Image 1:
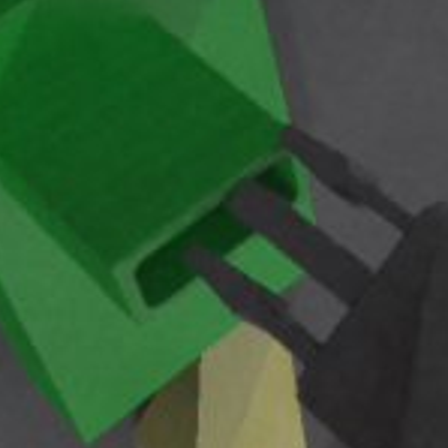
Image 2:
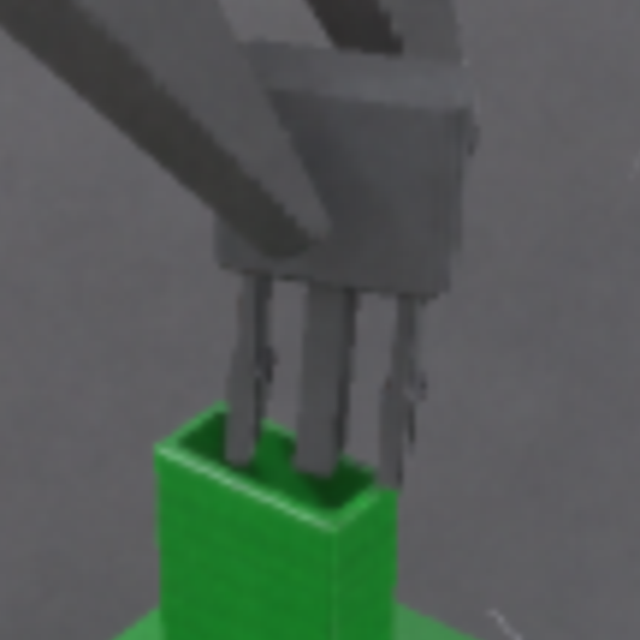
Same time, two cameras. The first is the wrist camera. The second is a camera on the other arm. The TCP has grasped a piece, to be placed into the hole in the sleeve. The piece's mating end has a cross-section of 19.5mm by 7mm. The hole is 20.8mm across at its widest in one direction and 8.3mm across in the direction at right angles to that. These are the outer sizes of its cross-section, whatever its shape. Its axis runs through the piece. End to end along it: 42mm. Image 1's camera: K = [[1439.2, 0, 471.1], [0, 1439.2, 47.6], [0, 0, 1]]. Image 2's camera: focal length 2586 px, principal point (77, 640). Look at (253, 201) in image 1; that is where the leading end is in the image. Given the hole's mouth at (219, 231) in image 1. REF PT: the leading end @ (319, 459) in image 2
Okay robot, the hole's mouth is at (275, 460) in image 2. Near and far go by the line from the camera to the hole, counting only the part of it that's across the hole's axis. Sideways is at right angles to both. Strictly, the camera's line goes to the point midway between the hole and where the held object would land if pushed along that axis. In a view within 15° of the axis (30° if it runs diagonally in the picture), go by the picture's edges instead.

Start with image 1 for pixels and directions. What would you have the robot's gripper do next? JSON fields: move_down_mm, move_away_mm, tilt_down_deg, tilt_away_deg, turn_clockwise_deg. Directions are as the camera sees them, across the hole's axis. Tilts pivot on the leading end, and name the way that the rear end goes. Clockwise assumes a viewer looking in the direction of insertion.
{"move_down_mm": 4.7, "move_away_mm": 0.5, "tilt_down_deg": 2, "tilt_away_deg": 6, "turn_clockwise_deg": 25}

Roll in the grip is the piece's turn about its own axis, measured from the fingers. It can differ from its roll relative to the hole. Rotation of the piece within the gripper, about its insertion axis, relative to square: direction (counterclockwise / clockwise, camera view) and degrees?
counterclockwise, 31°

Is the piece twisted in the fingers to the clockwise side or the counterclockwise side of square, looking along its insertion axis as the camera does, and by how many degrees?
the counterclockwise side, 31 degrees
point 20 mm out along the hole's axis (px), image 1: (342, 343)
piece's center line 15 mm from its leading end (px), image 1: (341, 272)
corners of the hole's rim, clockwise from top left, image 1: (130, 268), (289, 150), (301, 198), (149, 314)
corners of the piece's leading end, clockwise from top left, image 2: (244, 430), (410, 457), (397, 490), (228, 462)
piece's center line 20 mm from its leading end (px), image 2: (333, 281)
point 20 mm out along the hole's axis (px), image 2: (274, 292)
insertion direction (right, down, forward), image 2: [0.05, 0.78, 0.63]
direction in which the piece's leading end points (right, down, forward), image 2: [-0.02, 0.83, 0.56]
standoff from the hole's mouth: 0.8 mm
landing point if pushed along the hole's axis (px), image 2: (319, 466)
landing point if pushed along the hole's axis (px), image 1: (248, 196)
